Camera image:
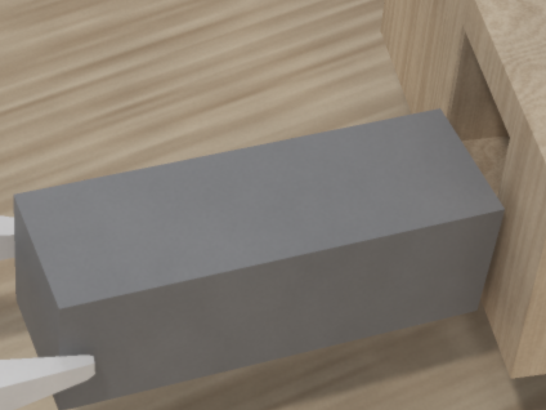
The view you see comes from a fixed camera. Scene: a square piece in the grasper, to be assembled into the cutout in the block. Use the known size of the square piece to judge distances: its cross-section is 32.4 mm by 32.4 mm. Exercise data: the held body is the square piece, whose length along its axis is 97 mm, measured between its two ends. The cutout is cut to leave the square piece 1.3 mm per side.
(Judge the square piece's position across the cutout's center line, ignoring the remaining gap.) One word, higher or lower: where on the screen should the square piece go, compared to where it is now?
higher

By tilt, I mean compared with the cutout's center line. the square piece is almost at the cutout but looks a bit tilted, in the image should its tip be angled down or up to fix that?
its tip should be angled down.

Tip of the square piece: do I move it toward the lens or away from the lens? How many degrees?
Toward the lens, 8.3°
